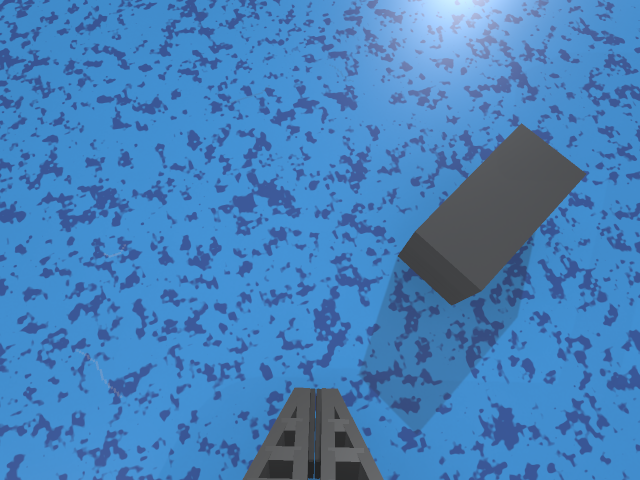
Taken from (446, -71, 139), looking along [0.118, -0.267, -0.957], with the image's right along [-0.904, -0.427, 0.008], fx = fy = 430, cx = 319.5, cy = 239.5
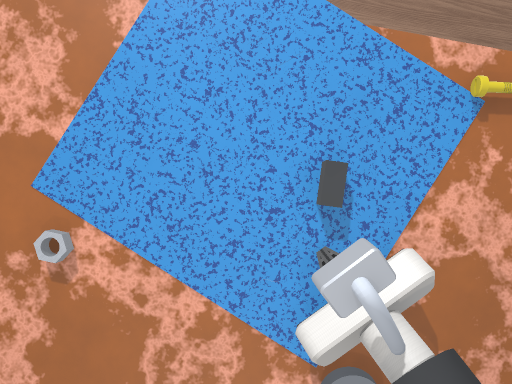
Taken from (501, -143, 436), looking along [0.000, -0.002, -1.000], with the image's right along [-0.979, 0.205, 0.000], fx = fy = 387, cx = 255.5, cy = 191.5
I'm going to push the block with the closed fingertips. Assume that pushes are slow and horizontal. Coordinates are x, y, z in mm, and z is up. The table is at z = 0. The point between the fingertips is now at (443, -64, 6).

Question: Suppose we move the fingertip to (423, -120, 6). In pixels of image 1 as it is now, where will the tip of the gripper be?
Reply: (447, 258)

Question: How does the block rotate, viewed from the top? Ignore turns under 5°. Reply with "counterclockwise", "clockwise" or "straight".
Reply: straight
